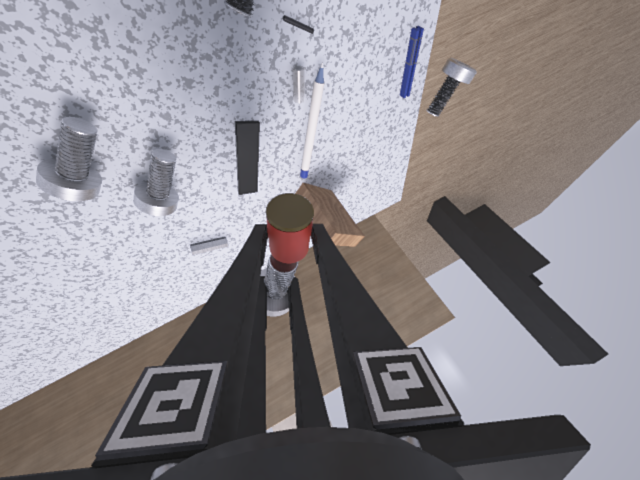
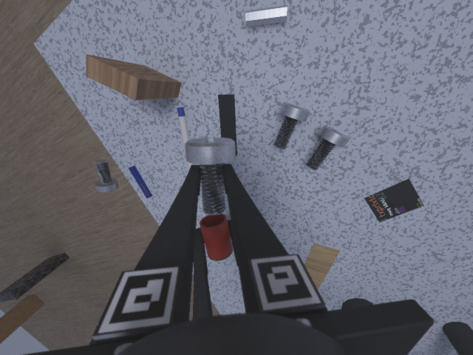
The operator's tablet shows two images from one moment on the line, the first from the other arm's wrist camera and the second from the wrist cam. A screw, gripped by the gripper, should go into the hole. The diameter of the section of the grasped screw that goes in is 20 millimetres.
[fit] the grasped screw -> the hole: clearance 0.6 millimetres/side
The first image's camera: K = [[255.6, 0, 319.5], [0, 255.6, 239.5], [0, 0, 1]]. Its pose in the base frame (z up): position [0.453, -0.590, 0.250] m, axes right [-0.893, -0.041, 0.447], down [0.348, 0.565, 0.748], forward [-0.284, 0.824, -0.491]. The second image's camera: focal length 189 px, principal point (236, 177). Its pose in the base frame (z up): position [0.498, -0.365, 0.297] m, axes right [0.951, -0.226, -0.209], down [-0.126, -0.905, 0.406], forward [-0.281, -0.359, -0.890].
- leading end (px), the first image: (283, 260)
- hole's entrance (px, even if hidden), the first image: (289, 245)
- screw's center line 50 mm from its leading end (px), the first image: (274, 290)
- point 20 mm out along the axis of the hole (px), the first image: (288, 260)
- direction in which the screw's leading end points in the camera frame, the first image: [0.26, -0.55, -0.80]
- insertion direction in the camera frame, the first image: [0.11, -0.54, -0.84]
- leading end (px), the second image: (214, 210)
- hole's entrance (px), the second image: (213, 220)
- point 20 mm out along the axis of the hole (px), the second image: (208, 200)
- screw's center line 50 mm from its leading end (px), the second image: (210, 152)
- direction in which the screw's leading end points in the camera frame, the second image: [0.02, 0.95, 0.32]
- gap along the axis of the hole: 11.4 mm
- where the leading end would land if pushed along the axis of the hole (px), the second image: (216, 221)
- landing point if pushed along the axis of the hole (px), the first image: (283, 251)
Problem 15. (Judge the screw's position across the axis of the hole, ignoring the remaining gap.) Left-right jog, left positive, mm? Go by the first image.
-3.2 mm
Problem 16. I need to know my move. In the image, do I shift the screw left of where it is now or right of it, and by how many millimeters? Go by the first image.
Right of it, 3.2 mm
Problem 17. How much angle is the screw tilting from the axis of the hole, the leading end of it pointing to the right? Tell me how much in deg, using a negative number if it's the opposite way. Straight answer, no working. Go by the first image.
8
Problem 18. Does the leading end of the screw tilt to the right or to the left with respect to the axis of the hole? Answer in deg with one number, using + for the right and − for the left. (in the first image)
8
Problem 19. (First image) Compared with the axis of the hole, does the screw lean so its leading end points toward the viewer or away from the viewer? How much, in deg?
away, 1°
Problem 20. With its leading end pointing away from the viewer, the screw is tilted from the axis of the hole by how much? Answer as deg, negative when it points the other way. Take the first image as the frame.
1
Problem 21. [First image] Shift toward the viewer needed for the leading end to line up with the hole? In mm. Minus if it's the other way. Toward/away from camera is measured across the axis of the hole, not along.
-4.1
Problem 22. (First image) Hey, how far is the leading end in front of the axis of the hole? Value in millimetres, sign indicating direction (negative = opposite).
4.1
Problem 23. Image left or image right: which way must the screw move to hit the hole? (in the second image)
Image left
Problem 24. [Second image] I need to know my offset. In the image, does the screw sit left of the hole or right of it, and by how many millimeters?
Right of it, 3.0 mm
